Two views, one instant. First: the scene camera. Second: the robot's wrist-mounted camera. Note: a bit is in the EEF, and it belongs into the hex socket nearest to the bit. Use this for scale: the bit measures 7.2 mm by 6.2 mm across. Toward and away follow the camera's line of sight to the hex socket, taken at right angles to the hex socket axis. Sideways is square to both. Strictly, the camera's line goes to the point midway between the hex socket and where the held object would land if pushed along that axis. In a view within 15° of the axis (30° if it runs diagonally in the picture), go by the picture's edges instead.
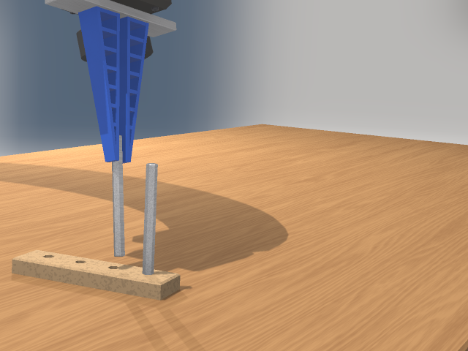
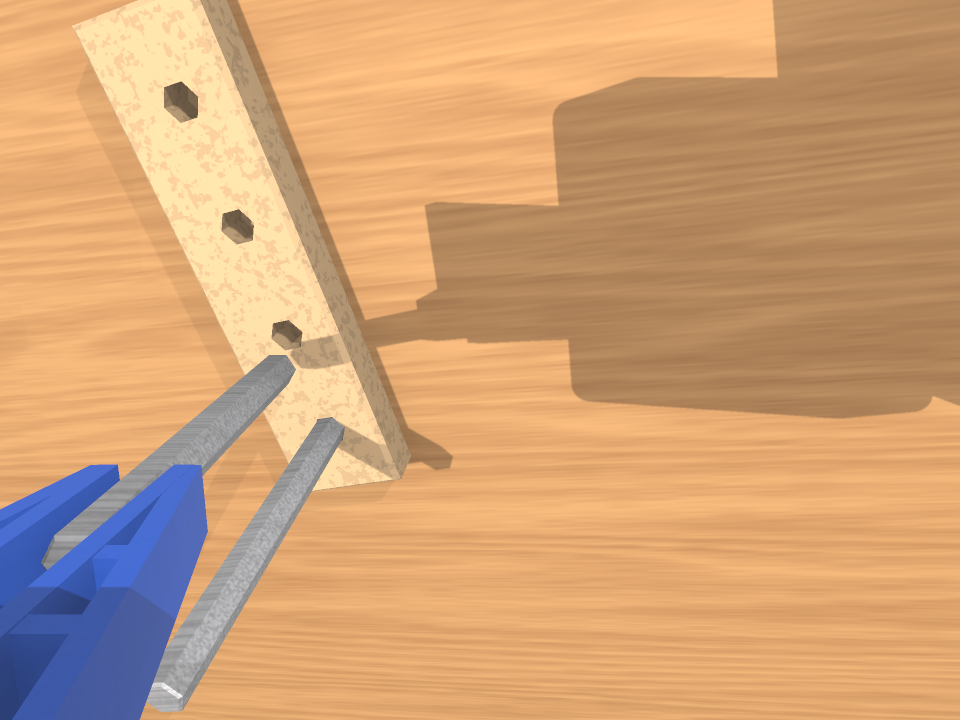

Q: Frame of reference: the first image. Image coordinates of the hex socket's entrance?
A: [113, 267]
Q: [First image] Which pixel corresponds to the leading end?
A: [119, 256]
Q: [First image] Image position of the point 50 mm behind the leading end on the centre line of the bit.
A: [117, 179]
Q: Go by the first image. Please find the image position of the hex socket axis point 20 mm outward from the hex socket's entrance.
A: [114, 237]
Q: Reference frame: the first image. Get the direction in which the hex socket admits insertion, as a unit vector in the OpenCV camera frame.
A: [-0.05, 0.99, 0.15]
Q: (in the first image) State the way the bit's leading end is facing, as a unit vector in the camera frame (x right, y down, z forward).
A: [0.04, 0.99, -0.14]
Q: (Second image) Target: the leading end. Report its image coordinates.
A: [279, 368]
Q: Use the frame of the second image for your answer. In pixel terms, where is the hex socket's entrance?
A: [286, 335]
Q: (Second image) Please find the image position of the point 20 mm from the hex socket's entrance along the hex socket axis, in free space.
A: [244, 382]
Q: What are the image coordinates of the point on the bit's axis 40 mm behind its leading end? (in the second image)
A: [209, 435]
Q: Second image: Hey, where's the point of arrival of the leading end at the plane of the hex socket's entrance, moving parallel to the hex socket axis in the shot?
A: [294, 351]
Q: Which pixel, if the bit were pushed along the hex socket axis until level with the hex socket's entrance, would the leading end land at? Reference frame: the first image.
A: [119, 268]
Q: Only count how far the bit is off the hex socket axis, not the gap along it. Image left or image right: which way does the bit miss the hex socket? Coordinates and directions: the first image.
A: Image right
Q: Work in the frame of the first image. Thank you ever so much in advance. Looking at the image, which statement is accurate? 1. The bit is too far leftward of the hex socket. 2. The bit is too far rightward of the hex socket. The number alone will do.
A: 2
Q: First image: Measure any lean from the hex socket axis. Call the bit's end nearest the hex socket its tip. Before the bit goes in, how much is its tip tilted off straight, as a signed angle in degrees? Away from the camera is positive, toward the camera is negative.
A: -18°
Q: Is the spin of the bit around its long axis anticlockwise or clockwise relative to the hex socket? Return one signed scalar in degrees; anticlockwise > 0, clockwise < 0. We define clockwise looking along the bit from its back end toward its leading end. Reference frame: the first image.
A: -16
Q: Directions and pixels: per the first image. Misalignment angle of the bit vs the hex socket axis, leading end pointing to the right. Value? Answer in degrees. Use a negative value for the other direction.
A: 3
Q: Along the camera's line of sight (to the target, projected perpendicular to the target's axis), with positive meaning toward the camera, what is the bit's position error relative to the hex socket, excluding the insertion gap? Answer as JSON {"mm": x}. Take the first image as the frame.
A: {"mm": 2}
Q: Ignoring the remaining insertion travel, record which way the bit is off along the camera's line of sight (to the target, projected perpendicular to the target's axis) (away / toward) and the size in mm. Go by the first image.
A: Toward, 2 mm
